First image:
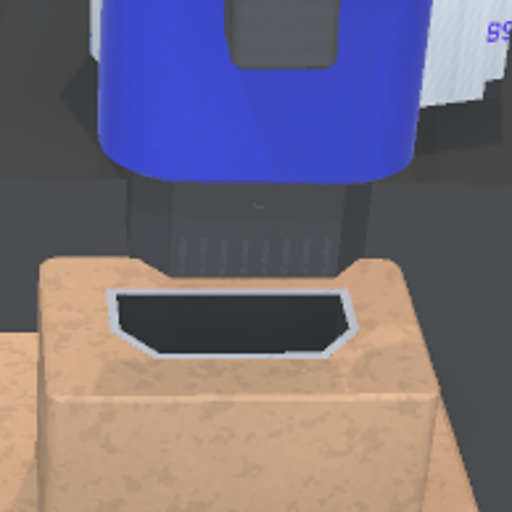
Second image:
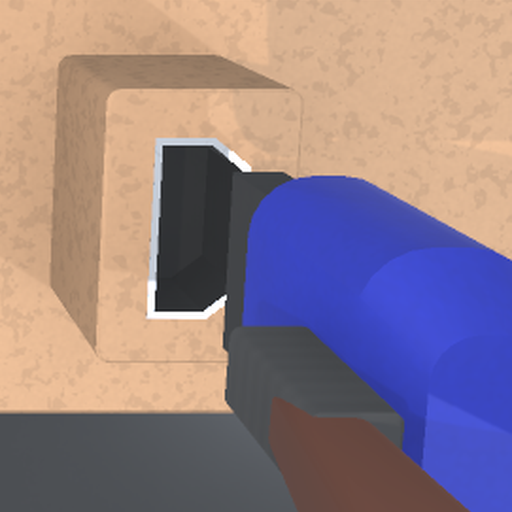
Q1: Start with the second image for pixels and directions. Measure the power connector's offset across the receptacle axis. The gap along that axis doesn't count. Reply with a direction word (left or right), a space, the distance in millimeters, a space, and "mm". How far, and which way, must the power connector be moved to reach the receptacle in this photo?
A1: left 4 mm
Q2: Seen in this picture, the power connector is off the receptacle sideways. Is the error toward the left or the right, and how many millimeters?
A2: Toward the right, 4 mm
